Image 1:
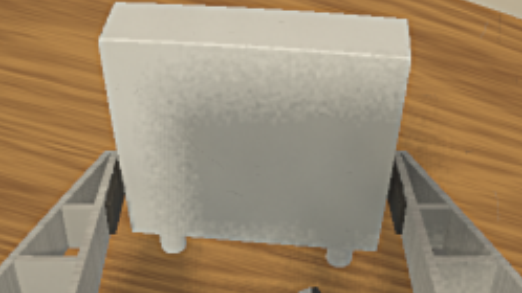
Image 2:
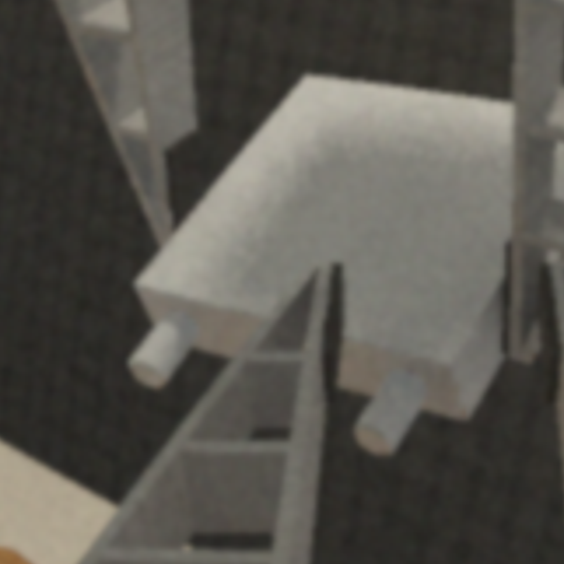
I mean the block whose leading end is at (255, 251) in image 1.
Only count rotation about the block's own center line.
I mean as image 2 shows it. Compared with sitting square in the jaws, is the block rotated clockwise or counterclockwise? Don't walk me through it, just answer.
Counterclockwise
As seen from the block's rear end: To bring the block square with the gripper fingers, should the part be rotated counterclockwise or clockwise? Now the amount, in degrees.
Counterclockwise, 6°
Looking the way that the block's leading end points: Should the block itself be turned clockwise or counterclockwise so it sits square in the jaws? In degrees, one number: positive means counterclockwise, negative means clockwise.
6
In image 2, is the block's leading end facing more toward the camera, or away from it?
Toward
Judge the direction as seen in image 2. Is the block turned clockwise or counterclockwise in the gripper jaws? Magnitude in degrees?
Counterclockwise, 6°
